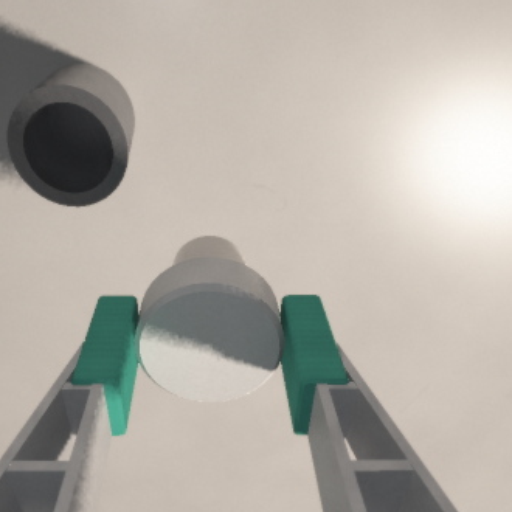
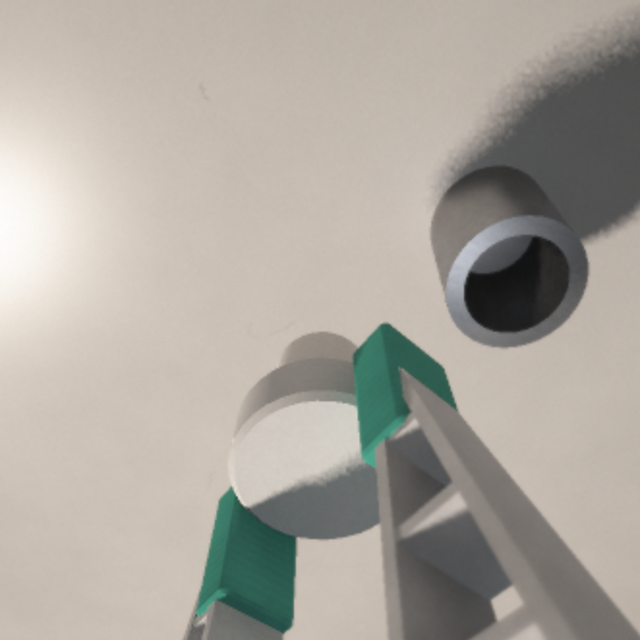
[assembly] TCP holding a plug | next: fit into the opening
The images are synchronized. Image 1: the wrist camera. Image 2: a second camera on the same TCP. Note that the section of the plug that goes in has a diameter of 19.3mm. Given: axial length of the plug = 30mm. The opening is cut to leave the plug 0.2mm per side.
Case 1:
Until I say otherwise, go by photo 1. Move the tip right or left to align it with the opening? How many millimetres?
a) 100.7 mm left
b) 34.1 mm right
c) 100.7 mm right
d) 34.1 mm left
d
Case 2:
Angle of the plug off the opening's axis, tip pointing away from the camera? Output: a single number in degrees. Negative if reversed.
-1.3
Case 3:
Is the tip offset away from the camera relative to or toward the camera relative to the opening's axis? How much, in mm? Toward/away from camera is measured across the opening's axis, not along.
16.2 mm away
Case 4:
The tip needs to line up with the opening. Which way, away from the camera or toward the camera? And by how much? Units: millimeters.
16.2 mm toward
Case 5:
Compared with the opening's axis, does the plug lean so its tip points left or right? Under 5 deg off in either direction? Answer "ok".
ok
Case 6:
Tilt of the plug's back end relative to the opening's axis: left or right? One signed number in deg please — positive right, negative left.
-3.9
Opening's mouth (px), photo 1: (68, 149)
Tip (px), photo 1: (209, 269)
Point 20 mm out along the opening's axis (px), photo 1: (52, 179)
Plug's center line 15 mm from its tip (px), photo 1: (209, 305)
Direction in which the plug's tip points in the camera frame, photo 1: [0.00, -0.60, 0.80]
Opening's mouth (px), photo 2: (516, 286)
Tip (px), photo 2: (322, 374)
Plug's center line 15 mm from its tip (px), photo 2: (322, 419)
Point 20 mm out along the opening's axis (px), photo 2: (540, 338)
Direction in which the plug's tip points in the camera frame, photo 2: [0.00, -0.60, 0.80]
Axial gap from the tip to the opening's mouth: 17.1 mm
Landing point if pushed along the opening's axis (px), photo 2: (325, 329)
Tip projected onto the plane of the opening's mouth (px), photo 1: (204, 237)
